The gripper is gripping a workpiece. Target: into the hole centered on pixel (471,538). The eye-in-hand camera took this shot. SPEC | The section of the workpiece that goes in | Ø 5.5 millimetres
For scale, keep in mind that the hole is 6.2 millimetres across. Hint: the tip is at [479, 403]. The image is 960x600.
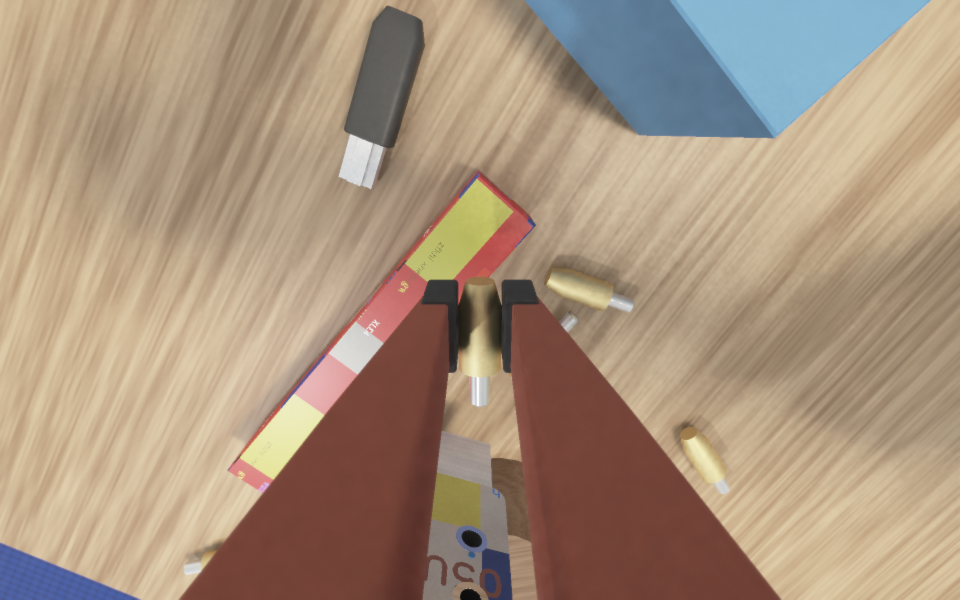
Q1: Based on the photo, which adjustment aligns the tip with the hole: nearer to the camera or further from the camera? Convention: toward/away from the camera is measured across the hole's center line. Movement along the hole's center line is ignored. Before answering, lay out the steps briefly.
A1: Tip at [479, 403], hole at [471, 538]
Gap along the axis ≈ 39.3 mm
Pushed straight in, it lands at [438, 513]
Its miss has a component of 9.2 px further from the camera
Scale that way ≈ 2.49 px/mm
Offset = 9.2 / 2.49 = 3.7 mm
Answer: nearer
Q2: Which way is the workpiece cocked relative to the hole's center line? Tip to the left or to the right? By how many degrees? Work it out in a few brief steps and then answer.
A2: Tip at [479, 403]
30 mm back along its center line: [479, 299]
If it were straight, that would be at [516, 304]
The difference has a component of 35.3 px to the left
At about 3.94 px/mm, that's 35.3 / 3.94 = 9.0 mm
Its back end leans asin(9.0 / 30) = 17° that way, so its tip points to the right
Answer: right, 17°
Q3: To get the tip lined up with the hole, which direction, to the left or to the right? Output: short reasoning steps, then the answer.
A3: Tip at [479, 403], hole at [471, 538]
Gap along the axis ≈ 39.3 mm
Pushed straight in, it lands at [438, 513]
Its miss has a component of 40.0 px to the left
Scale that way ≈ 3.46 px/mm
Offset = 40.0 / 3.46 = 11.6 mm
Answer: right
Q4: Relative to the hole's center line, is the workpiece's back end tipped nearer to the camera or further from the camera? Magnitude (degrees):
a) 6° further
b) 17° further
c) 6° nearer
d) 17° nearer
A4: c
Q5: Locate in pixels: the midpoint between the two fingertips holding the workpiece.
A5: [480, 313]
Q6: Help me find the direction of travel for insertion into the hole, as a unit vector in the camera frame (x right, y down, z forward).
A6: [-0.31, 0.90, 0.30]
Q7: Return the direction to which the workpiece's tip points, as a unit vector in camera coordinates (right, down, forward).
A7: [0.00, 0.94, 0.34]
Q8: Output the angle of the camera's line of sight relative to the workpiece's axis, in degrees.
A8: 58°
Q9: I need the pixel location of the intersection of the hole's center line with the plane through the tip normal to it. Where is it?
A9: [517, 426]
